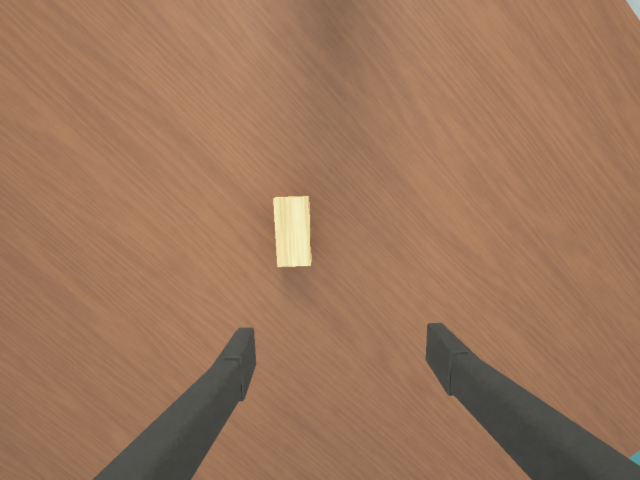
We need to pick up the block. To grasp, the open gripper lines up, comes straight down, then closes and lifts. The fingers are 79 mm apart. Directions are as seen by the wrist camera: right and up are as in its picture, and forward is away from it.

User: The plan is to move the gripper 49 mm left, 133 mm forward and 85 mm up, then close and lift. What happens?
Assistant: It's held firmly, and lifts cleanly.

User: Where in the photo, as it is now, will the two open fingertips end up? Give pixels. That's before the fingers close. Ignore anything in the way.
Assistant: (233, 200) and (319, 199)

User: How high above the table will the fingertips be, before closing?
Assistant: 13 mm

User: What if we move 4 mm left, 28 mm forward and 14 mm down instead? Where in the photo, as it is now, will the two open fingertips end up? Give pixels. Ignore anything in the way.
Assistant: (259, 352) and (400, 349)

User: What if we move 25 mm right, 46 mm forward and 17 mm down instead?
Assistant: (312, 347) and (439, 344)

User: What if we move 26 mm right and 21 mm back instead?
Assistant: (310, 364) and (512, 359)

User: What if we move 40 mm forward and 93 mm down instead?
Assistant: (270, 476) and (401, 473)

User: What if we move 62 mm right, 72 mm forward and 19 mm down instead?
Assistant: (366, 335) and (477, 332)

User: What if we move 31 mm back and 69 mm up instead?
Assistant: (235, 184) and (458, 180)

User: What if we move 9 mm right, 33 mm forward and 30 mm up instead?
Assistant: (283, 272) and (420, 269)

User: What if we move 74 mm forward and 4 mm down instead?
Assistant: (278, 313) and (388, 311)
